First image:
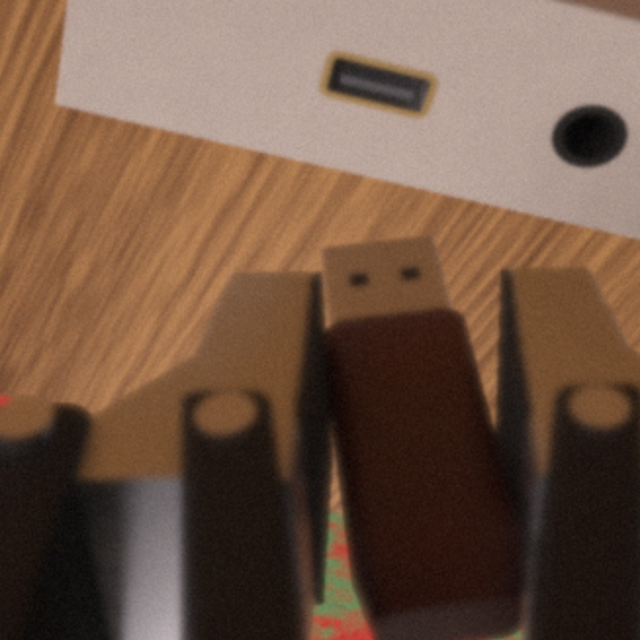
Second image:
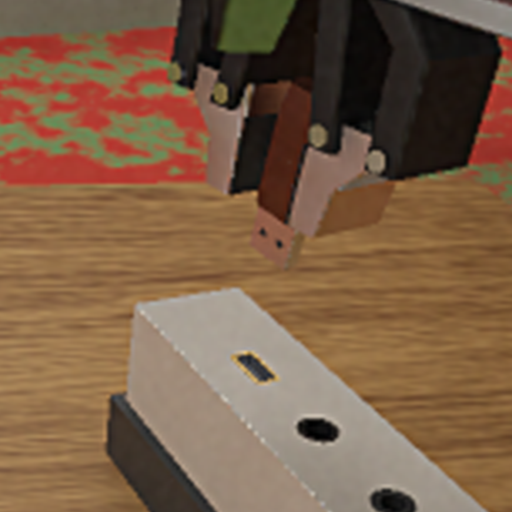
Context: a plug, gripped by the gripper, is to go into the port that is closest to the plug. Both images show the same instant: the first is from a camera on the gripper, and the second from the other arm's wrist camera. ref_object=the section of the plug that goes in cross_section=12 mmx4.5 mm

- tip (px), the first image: (378, 255)
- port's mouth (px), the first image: (378, 85)
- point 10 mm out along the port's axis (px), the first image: (375, 129)
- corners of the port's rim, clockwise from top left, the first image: (334, 56), (432, 80), (421, 113), (325, 90)
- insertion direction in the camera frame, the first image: [0.00, -0.60, 0.80]
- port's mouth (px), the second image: (255, 367)
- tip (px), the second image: (272, 255)
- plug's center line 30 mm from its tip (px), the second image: (302, 145)
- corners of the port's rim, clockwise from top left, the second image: (233, 356), (251, 353), (277, 378), (259, 382)
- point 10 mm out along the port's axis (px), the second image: (260, 333)
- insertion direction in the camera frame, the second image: [-0.06, 0.88, 0.48]
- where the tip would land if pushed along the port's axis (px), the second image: (255, 370)
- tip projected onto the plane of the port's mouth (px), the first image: (387, 92)
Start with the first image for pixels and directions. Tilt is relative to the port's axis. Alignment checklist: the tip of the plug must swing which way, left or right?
right
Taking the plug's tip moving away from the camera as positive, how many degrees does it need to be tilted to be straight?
2°
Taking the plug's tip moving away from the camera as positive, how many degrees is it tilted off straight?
-2°
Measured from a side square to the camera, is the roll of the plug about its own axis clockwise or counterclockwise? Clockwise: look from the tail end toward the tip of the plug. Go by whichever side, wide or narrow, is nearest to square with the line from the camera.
clockwise
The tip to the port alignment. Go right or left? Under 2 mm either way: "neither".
neither
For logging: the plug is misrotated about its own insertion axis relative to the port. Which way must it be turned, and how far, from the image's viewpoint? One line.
clockwise 16 degrees
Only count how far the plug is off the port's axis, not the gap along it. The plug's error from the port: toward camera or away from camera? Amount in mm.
Away from camera, 1.0 mm.
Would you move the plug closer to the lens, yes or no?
Yes
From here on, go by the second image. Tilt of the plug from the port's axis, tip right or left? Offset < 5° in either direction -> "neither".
left
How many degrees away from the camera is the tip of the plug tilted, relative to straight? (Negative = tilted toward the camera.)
8°
